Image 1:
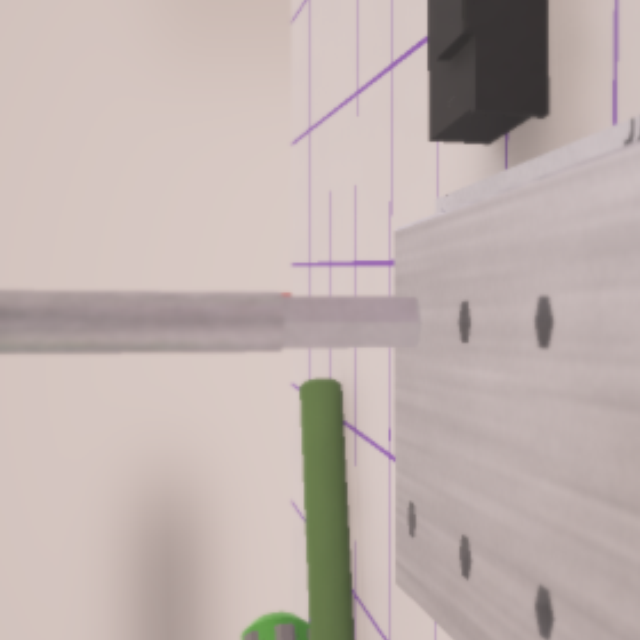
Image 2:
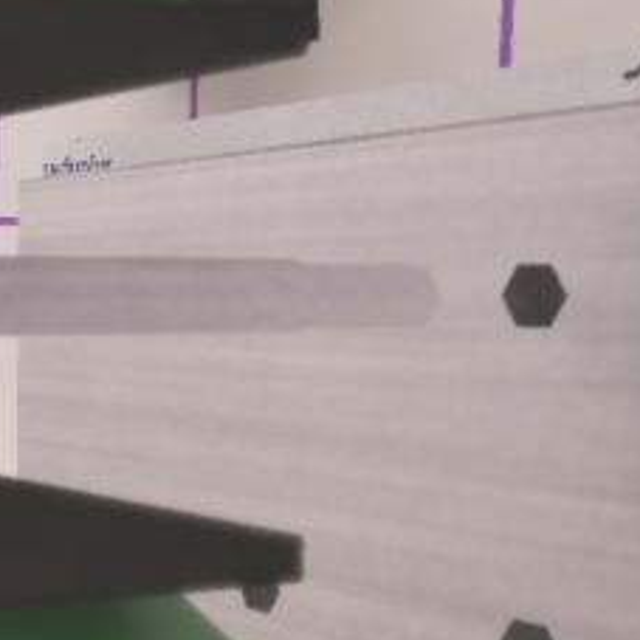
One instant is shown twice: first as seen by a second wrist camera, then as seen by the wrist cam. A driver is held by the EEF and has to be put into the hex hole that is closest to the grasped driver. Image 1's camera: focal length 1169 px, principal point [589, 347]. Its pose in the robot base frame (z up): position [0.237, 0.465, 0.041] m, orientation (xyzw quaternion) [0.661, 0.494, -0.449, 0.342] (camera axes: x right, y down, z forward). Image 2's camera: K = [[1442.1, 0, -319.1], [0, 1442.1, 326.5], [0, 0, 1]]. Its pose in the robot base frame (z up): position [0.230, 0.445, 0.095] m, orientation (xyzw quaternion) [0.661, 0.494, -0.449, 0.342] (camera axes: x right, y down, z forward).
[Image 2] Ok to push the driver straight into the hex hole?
Yes. It's lined up and straight, so push it straight in.
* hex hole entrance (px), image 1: [543, 322]
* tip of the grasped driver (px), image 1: [415, 322]
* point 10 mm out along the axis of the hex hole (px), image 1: [419, 322]
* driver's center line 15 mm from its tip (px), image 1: [208, 322]
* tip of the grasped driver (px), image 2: [413, 295]
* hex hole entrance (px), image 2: [533, 295]
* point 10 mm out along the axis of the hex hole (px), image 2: [417, 295]
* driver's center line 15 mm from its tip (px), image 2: [220, 295]
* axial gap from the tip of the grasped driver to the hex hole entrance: 10 mm
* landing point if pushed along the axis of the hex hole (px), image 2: [533, 295]
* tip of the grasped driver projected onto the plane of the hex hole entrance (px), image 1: [543, 322]
